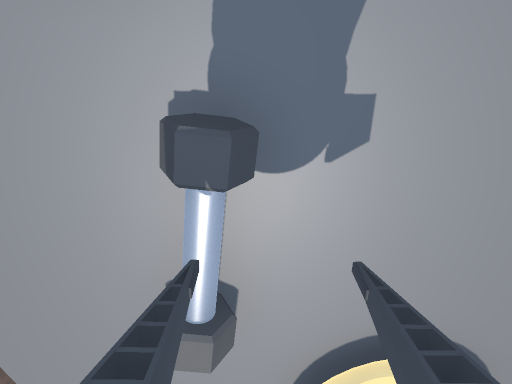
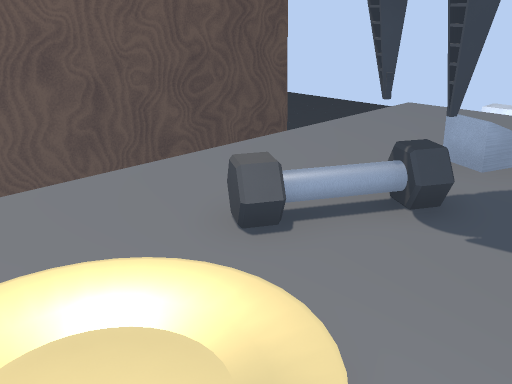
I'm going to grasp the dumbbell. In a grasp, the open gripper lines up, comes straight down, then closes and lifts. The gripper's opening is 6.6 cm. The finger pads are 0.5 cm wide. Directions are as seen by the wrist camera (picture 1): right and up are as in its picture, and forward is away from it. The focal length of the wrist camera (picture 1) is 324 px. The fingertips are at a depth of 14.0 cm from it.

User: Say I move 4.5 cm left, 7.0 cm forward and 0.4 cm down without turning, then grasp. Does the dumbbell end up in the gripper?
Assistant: Yes

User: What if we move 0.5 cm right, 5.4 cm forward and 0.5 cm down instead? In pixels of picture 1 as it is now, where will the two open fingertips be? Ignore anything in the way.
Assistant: [223, 253] and [333, 254]

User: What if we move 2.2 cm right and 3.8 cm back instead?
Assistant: [247, 291] and [457, 294]

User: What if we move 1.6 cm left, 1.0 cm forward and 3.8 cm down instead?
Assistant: [168, 341] and [310, 342]

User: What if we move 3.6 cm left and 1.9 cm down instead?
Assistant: [115, 308] and [268, 309]

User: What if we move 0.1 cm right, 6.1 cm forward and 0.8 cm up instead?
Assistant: [218, 229] and [325, 230]

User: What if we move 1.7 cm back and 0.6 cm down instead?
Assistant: [191, 290] and [365, 292]

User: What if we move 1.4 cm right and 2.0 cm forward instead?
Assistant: [235, 255] and [369, 257]
